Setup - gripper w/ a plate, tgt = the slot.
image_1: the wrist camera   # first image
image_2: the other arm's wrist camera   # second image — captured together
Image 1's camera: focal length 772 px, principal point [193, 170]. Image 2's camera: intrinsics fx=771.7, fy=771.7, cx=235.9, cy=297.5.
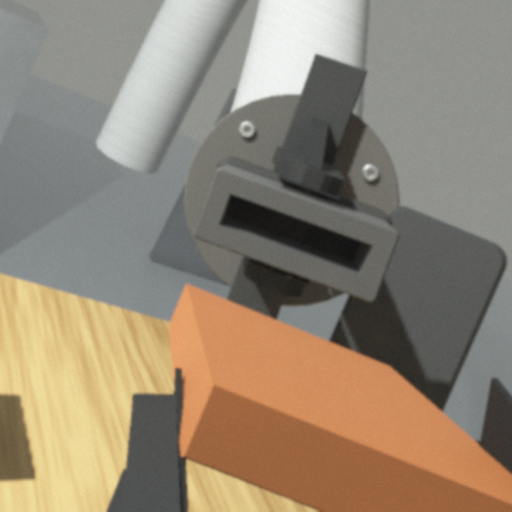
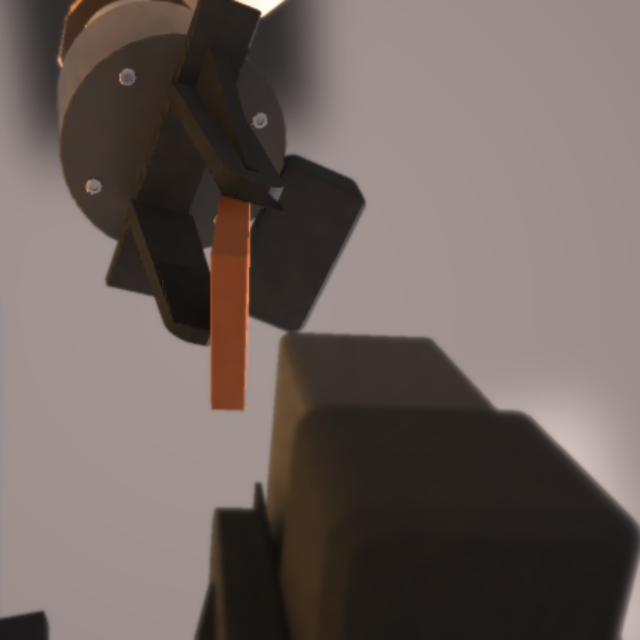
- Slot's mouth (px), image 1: [295, 234]
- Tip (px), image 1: [279, 345]
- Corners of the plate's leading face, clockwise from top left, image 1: [186, 283], [389, 366], [372, 407], [168, 325]
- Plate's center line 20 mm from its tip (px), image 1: [308, 387]
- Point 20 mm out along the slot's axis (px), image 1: [296, 248]
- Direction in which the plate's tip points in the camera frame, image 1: [-0.05, -0.01, 1.00]
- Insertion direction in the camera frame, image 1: [0.11, -0.05, 0.99]
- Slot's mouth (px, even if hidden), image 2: [338, 511]
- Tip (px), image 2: [228, 336]
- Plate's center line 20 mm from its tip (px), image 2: [232, 291]
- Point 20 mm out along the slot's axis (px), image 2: [309, 429]
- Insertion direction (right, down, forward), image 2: [0.07, 0.28, -0.96]
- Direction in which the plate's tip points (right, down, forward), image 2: [-0.03, 0.41, -0.91]
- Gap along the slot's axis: 57 mm
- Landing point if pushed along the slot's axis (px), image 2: [258, 510]
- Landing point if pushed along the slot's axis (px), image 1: [280, 273]
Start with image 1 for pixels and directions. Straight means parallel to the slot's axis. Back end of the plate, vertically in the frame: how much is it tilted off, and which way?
1.9°, up
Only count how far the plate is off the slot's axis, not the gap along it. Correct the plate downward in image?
No
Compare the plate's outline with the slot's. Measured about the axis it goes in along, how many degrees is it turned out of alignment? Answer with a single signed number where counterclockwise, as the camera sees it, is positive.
-3.1 degrees
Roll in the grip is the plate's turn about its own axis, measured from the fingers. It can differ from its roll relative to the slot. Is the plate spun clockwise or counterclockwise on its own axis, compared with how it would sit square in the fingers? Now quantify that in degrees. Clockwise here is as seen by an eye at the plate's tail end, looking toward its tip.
20.0 degrees clockwise
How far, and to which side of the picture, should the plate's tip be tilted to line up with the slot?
9.5° to the right
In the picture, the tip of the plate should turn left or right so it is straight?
right
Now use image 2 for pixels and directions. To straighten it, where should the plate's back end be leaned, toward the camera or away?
It should be leaned away from the camera.
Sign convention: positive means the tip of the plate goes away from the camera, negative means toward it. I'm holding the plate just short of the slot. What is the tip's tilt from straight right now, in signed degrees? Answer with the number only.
6.4
